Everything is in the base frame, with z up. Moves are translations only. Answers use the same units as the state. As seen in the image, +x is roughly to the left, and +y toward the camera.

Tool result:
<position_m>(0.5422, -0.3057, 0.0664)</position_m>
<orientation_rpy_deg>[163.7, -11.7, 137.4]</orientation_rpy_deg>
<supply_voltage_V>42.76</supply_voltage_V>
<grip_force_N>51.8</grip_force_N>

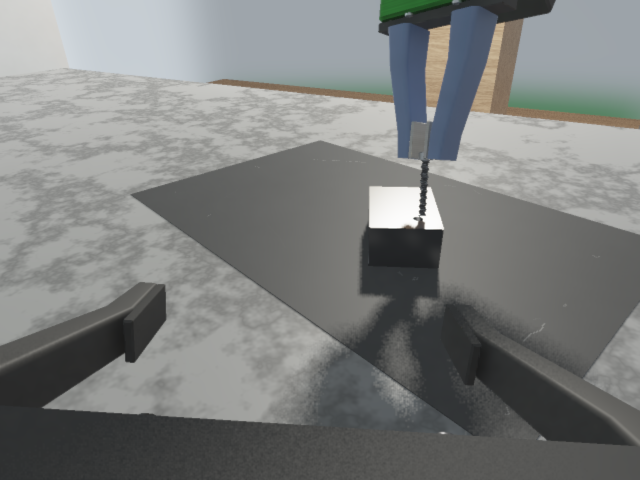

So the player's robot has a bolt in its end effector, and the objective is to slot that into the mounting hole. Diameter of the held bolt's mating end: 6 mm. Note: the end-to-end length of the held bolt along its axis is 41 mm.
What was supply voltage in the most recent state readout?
42.76 V

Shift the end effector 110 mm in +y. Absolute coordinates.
(0.5422, -0.1957, 0.0664)
